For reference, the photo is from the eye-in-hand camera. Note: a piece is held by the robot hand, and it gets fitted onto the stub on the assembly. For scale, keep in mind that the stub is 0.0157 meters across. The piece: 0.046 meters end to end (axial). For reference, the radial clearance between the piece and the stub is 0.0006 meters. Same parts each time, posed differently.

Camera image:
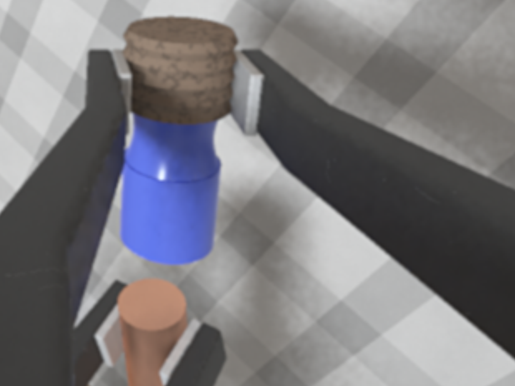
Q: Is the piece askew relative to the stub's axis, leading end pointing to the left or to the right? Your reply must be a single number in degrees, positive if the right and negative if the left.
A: -7.9

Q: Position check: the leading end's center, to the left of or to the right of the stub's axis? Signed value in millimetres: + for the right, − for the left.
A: 4.7

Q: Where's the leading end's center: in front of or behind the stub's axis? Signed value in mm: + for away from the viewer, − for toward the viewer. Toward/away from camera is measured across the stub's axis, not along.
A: -2.9

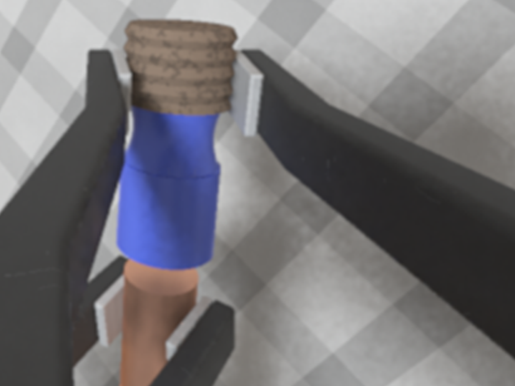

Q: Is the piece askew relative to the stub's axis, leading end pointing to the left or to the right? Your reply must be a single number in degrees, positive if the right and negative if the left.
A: -1.1

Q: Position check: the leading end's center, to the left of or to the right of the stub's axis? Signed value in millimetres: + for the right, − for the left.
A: 0.3

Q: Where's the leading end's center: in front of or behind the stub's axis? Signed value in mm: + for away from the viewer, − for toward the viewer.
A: -3.3
